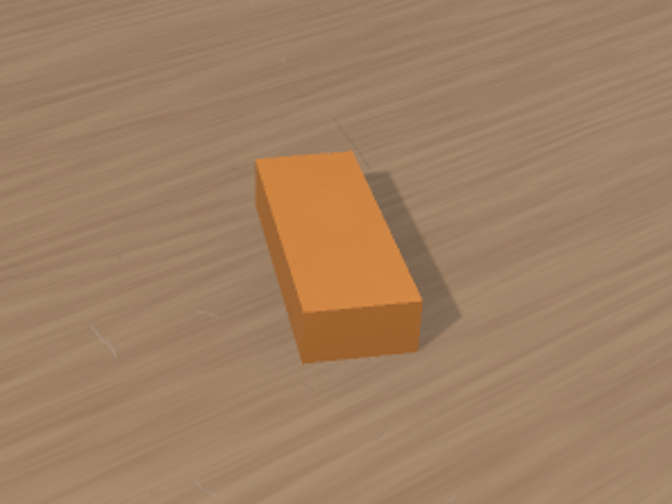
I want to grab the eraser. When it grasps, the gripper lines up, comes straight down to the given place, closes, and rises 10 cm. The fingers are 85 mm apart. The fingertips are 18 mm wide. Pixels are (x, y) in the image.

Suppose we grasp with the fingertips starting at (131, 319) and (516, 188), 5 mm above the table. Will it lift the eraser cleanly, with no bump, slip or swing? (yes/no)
yes
